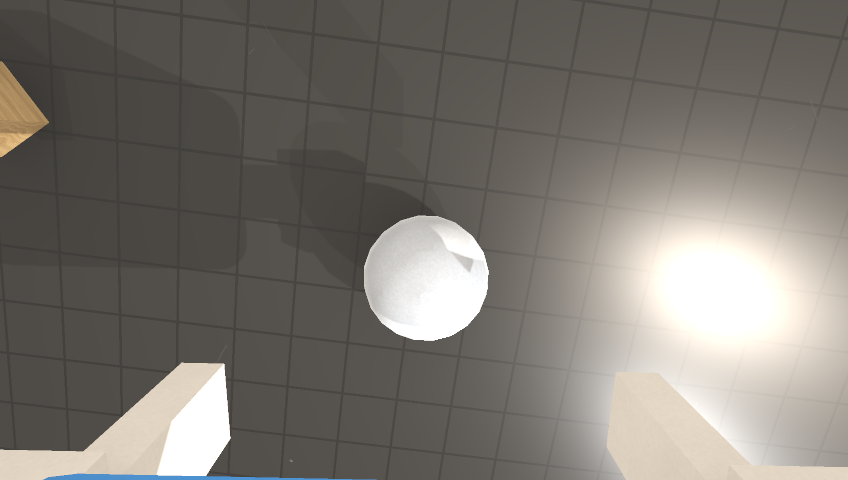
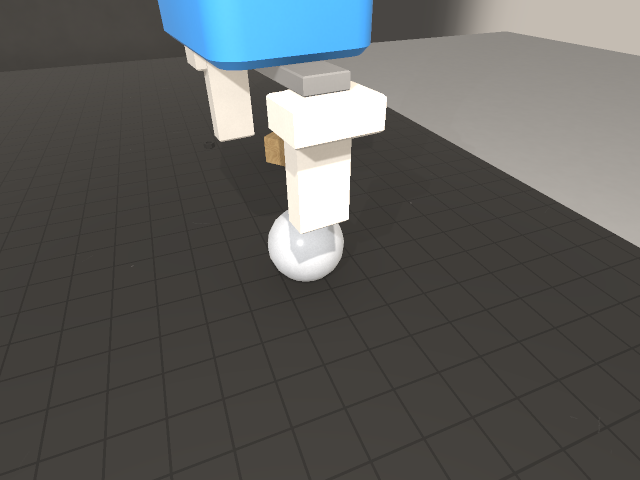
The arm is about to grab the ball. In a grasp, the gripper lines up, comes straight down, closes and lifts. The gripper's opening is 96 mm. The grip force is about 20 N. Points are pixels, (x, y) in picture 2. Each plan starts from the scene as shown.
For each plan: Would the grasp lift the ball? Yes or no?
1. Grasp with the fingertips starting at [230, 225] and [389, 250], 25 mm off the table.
Yes
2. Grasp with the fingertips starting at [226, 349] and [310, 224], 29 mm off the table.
No
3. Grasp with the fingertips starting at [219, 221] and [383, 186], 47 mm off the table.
No
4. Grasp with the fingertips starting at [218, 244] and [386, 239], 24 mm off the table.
Yes
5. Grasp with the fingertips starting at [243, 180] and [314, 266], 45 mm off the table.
No
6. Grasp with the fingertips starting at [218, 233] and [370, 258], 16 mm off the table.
Yes
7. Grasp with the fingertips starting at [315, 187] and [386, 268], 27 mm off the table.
No
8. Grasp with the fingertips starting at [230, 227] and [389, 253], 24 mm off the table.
Yes
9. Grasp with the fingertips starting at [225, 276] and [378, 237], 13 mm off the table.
Yes
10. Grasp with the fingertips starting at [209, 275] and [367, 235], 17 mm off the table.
Yes
